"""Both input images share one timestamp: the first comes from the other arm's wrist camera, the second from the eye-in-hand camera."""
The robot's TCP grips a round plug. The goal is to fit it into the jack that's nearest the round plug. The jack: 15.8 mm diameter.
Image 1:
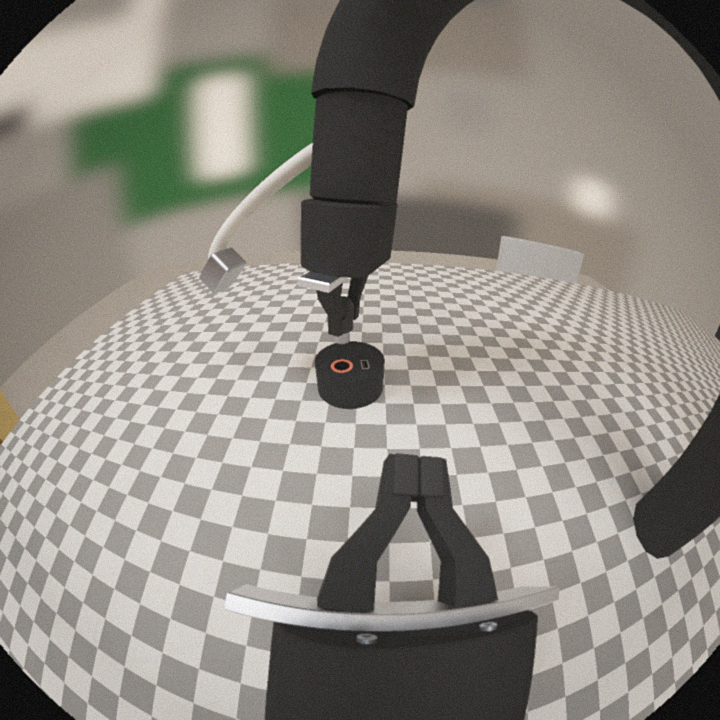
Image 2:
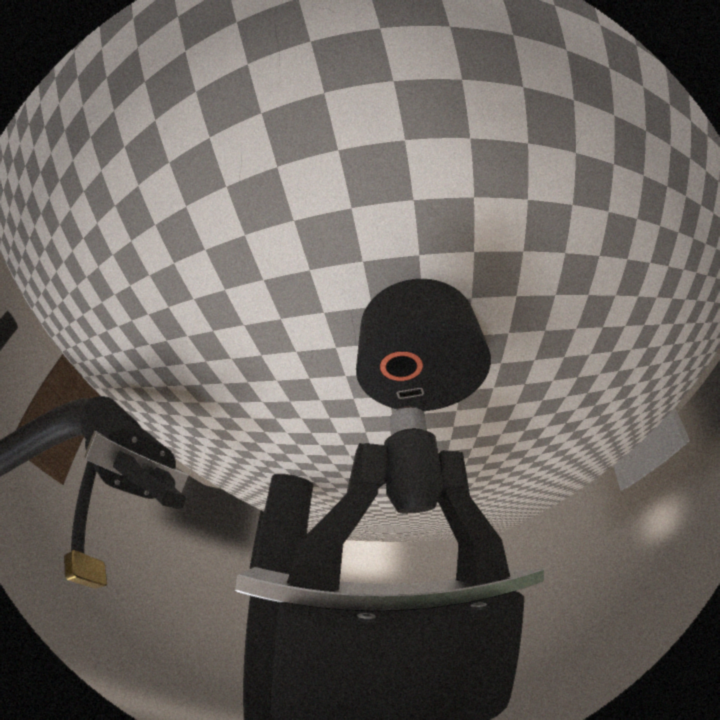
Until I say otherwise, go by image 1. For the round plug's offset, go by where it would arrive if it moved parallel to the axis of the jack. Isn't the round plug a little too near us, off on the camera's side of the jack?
No
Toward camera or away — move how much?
1 mm toward the camera.
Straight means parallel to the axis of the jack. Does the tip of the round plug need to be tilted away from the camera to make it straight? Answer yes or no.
yes
